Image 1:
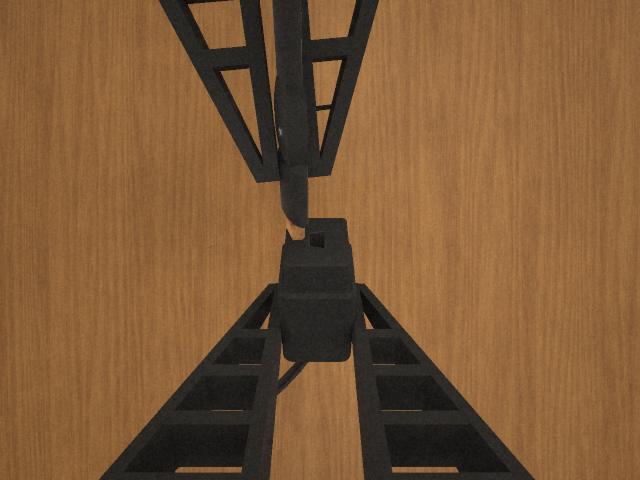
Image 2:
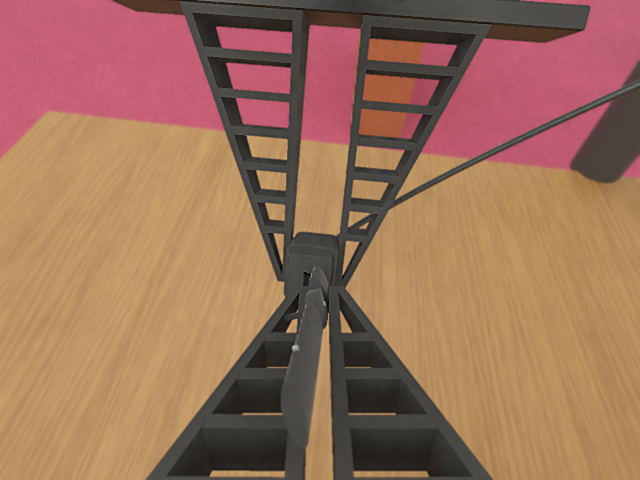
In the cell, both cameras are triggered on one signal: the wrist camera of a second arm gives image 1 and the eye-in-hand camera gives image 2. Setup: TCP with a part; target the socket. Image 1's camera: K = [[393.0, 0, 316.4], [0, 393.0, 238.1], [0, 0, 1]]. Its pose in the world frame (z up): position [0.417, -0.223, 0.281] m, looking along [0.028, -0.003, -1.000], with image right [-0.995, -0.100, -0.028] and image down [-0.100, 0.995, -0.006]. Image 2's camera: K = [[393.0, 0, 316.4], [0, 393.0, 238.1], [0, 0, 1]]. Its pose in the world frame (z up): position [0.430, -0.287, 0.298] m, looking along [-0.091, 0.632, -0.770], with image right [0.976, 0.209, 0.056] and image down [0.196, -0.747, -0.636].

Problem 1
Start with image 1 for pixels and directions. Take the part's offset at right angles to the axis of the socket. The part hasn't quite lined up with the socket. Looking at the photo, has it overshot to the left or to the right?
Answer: It has overshot to the left.

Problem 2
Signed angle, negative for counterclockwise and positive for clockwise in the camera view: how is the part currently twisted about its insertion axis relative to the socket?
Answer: -20°

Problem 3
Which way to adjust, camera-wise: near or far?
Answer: Far.

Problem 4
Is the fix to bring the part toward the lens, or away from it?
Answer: Away from the lens, 1.6 mm.

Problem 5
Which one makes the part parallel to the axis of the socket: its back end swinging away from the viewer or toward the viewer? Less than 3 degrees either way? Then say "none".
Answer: none
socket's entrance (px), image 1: (316, 239)
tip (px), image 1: (295, 235)
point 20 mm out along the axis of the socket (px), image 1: (316, 149)
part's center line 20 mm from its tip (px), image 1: (291, 141)
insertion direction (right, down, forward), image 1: [0.00, 0.78, 0.62]
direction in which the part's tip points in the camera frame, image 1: [0.00, 0.78, 0.62]
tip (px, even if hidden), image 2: (322, 279)
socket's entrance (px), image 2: (307, 281)
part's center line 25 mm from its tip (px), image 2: (316, 311)
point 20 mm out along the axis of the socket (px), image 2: (300, 304)
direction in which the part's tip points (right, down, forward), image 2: [0.07, -0.19, 0.98]
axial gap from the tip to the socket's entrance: 2.3 mm
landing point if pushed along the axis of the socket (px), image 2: (322, 276)
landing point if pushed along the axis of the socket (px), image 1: (295, 244)

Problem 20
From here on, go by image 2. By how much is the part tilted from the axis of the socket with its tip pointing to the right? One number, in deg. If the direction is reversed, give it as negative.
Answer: 0
